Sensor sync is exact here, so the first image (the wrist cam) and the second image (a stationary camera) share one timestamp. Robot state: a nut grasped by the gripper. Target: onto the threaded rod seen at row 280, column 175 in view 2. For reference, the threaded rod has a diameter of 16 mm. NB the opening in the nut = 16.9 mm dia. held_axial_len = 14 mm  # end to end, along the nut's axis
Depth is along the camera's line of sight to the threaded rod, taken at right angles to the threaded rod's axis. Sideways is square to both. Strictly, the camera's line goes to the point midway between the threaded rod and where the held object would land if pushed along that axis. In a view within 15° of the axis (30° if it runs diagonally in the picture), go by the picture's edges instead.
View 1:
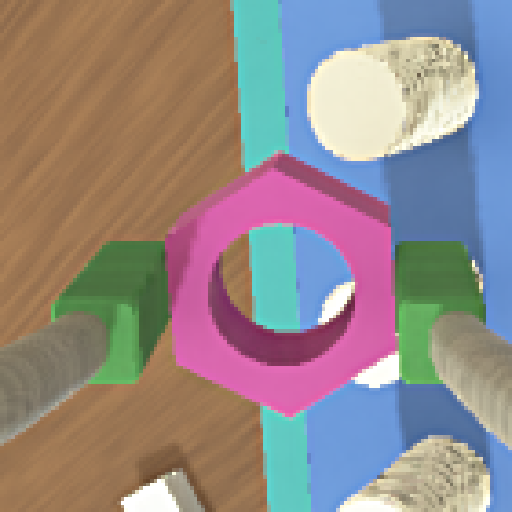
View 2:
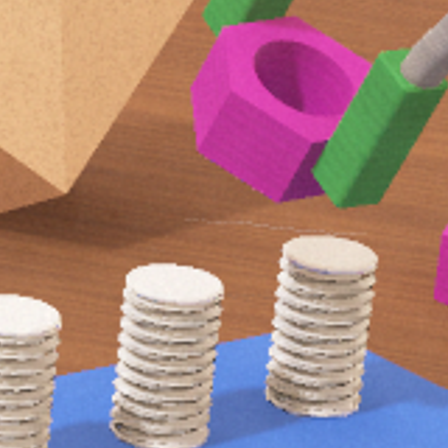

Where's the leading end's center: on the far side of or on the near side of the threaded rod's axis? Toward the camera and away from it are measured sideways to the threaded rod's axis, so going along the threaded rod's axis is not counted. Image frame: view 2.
Far side

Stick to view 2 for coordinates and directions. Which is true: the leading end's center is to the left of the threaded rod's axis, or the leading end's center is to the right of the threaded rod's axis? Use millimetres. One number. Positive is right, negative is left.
+12.1

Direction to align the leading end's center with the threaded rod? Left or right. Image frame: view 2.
Left

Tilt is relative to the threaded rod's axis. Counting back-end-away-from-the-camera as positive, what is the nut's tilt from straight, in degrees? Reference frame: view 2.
-21 degrees

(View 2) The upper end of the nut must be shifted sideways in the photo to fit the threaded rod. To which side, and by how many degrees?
Left, 18°

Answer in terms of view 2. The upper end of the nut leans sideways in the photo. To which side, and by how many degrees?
Right, 18°
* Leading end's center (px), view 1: (288, 266)
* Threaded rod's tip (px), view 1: (365, 334)
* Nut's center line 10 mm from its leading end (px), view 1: (283, 287)
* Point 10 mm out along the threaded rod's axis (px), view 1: (331, 355)
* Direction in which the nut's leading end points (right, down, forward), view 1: [0.00, -0.21, 0.98]
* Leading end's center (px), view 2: (269, 139)
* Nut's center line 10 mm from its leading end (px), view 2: (294, 94)
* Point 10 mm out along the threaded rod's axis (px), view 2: (181, 220)
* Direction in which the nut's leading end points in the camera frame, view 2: [-0.32, 0.68, 0.66]
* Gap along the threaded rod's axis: 21.7 mm
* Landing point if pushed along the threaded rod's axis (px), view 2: (253, 269)
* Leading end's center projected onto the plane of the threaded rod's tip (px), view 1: (368, 230)
